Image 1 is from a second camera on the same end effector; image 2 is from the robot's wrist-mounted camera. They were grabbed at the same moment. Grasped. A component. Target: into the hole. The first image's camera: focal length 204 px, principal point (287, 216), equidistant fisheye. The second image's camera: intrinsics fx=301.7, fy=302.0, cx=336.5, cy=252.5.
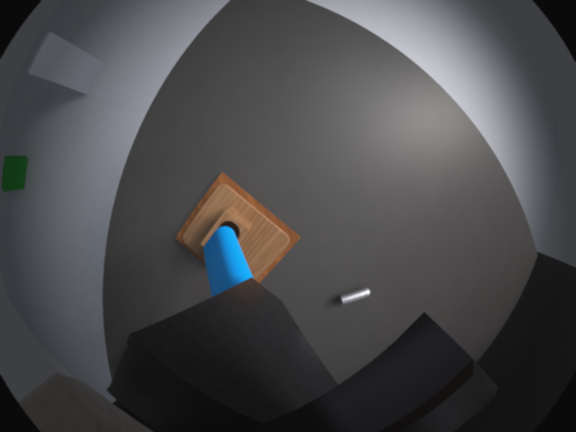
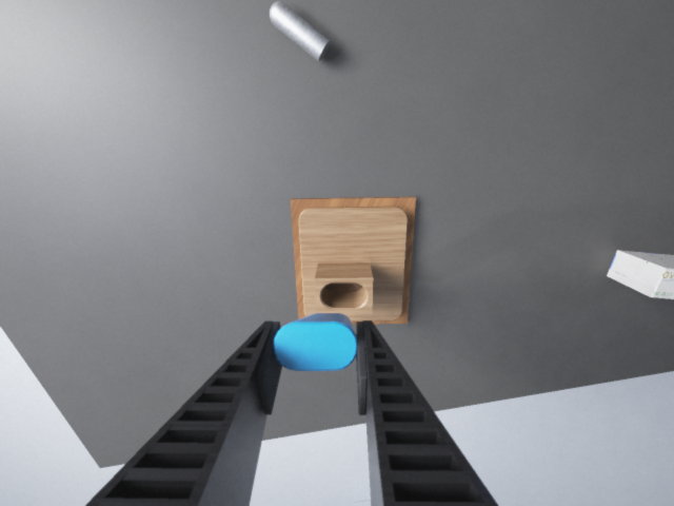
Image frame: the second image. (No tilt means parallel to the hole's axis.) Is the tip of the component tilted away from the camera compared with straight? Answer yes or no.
yes
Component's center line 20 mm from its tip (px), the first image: (223, 261)
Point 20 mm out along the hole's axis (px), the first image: (217, 245)
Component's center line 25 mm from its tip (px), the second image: (325, 331)
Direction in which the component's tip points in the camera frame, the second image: [0.02, 0.16, 0.99]
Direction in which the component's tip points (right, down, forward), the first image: [-0.41, -0.46, 0.78]
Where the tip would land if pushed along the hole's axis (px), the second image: (330, 297)
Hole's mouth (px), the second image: (344, 296)
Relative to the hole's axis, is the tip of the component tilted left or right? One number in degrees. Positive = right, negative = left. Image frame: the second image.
+1.3
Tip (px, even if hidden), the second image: (327, 326)
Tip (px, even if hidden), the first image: (218, 242)
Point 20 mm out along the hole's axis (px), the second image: (344, 311)
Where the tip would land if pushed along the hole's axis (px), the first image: (229, 229)
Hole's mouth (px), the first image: (224, 237)
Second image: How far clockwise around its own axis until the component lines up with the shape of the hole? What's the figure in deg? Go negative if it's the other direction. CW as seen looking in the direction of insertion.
0.0
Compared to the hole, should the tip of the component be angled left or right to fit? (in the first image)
Right.
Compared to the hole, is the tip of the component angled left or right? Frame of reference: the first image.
Left.
